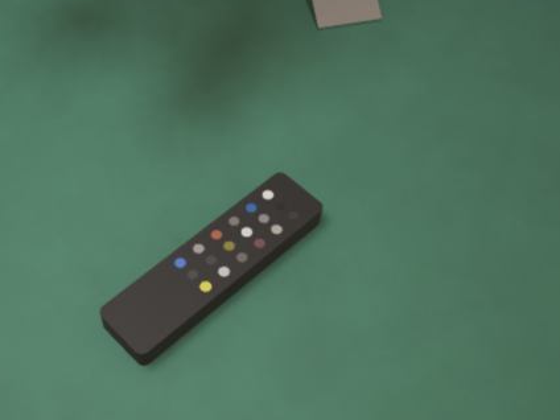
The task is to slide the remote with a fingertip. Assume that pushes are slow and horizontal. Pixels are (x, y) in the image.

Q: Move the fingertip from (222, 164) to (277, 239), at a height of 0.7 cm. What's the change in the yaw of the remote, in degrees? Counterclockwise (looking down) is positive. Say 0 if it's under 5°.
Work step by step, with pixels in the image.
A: In the image, it goes mostly down.
The center of mass is at (215, 263).
The push's line passes right of the center of mass.
Pushing down, right of the center of mass, turns it clockwise.
Answer: -25
